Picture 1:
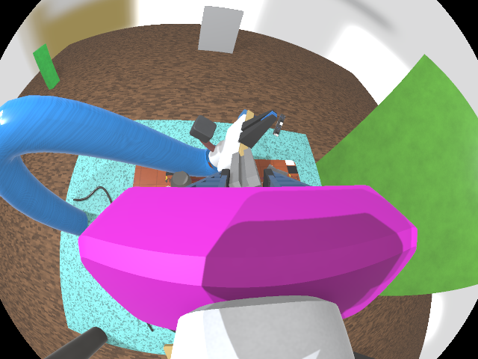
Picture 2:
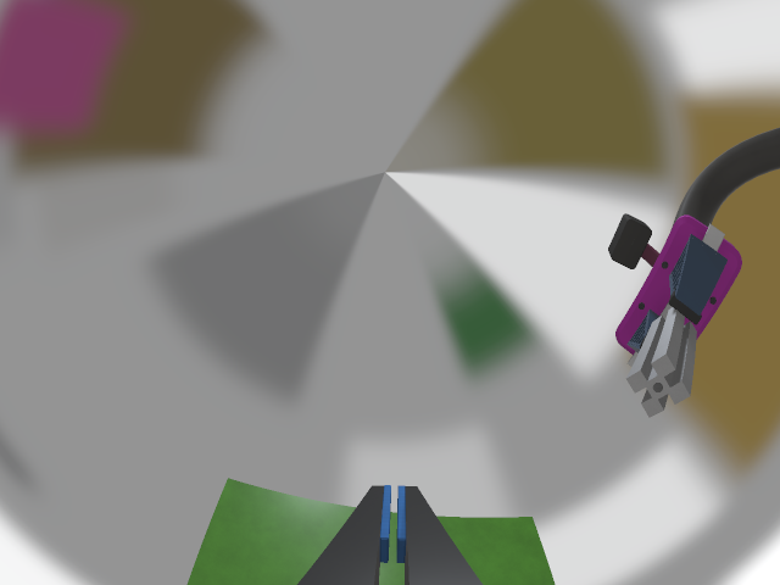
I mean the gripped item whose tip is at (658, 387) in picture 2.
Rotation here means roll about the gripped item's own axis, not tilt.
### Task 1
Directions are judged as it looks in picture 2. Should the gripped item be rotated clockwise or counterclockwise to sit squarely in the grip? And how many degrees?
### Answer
Counterclockwise, 19.8°

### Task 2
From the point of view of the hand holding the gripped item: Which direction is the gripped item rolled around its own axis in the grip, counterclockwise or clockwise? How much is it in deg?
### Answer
Counterclockwise, 19.8°

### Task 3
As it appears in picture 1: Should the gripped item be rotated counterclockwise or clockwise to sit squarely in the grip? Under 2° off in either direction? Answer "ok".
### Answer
Clockwise

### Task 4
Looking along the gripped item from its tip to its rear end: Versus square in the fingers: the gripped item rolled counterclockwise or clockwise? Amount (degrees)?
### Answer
Clockwise, 19.8°
